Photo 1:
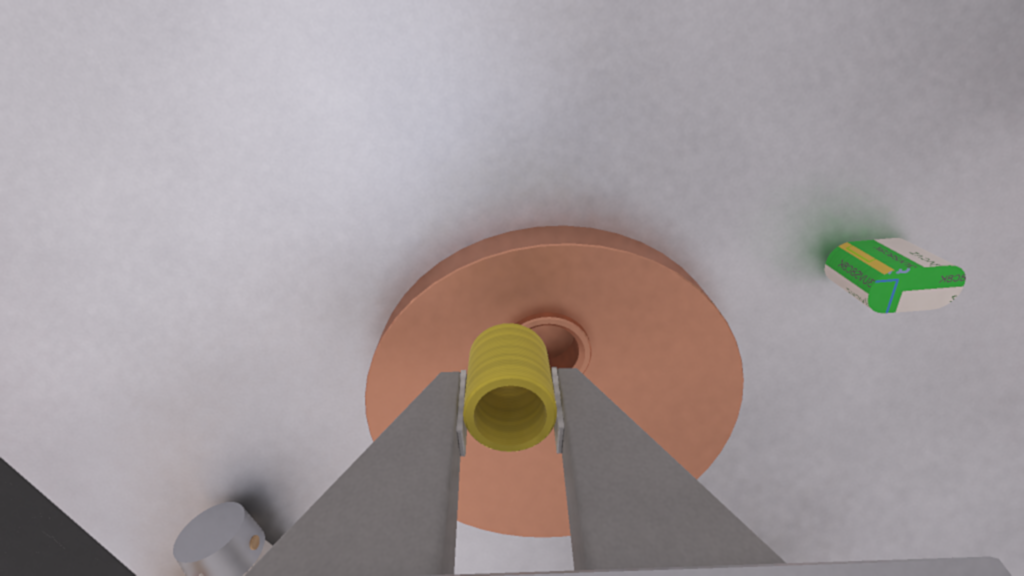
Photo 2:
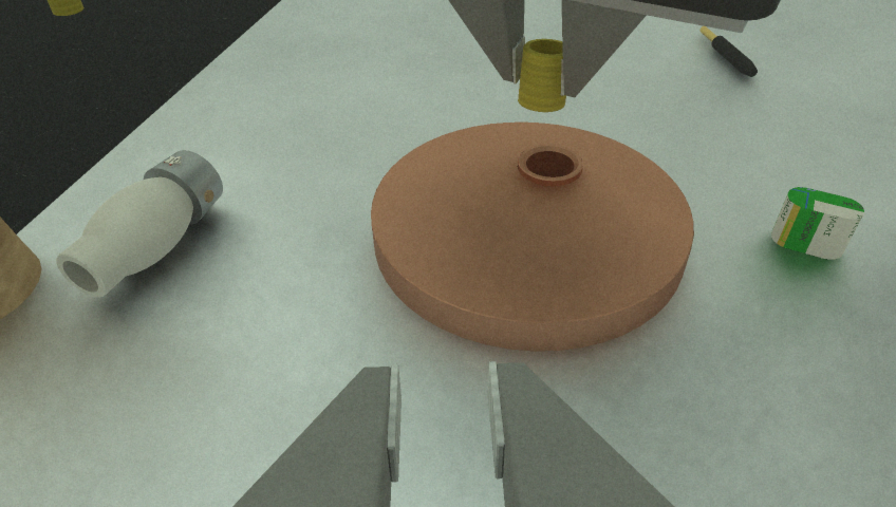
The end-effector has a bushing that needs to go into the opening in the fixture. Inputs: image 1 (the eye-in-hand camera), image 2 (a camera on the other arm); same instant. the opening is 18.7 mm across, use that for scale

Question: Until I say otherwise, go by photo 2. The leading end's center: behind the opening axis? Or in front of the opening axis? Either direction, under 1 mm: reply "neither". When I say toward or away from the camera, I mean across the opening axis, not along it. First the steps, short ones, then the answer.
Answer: Photo 2: leading end at [541, 101], opening at [550, 161]
Photo 1: leading end at [508, 358], opening at [546, 356]
Let g be the gap along the axis, d the offset away from photo 2's camera, and s the offset to the right in photo 2
s ≈ -5.7 mm
In photo 2 it looks 22.5 mm out along the axis: 0.83 g + 0.55 d + 0.01 s = 22.5
In photo 1 it looks -0.9 mm out along the axis: 0.59 g - 0.79 d - 0.19 s = -0.9
Solving: g = 17.1 mm, d = 15.3 mm
Answer: Behind
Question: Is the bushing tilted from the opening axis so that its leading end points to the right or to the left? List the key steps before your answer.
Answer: Leading end at [541, 101]
20 mm back along its center line: [547, 51]
If it were straight, that would be at [545, 53]
The difference has a component of 1.8 px to the right
At about 2.72 px/mm, that's 1.8 / 2.72 = 0.7 mm
Its back end leans asin(0.7 / 20) = 2° that way, so its leading end points to the left
Answer: Left
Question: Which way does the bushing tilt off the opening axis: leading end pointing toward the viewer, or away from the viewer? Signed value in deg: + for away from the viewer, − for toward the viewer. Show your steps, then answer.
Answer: Leading end at [541, 101]
20 mm back along its center line: [547, 51]
If it were straight, that would be at [545, 53]
The difference has a component of 1.9 px away from the viewer
At about 1.19 px/mm, that's 1.9 / 1.19 = 1.6 mm
Its back end leans asin(1.6 / 20) = 5° that way, so its leading end points toward the viewer
Answer: -5
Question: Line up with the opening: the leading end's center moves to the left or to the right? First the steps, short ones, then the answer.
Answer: Leading end at [541, 101], opening at [550, 161]
Gap along the axis ≈ 17.0 mm
Pushed straight in, it lands at [538, 139]
Its miss has a component of 14.4 px to the left
Scale that way ≈ 2.53 px/mm
Offset = 14.4 / 2.53 = 5.7 mm
Answer: Right
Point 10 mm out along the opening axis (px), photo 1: [550, 379]
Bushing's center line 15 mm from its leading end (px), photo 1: [509, 395]
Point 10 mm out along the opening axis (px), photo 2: [552, 139]
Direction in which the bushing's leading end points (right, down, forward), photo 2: [-0.03, 0.79, 0.61]
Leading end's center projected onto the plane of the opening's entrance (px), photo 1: [507, 320]
